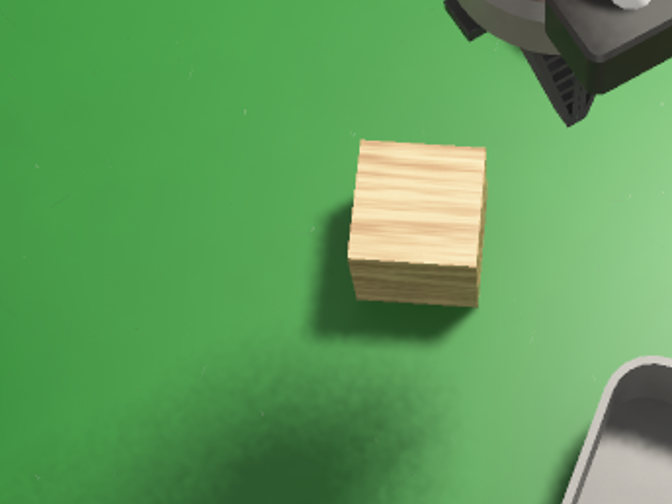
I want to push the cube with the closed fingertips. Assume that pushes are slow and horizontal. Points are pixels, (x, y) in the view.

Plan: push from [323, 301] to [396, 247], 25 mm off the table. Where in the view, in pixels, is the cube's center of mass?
[420, 225]

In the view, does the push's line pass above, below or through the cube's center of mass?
Through it

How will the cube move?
It slides along with almost no turn.
